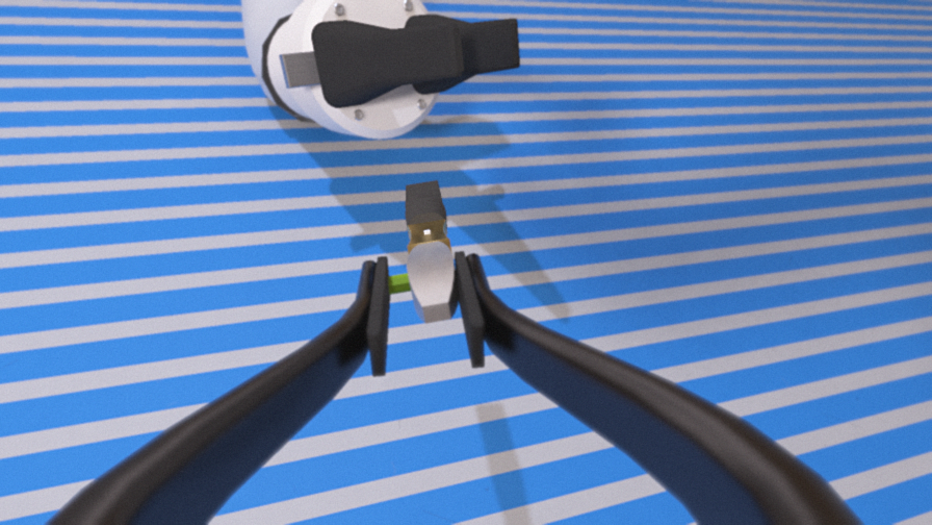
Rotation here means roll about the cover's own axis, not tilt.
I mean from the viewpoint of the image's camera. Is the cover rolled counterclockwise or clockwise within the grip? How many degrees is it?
counterclockwise, 6°
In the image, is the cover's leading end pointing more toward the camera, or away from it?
away
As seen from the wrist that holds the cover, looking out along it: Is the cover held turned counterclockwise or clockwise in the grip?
counterclockwise
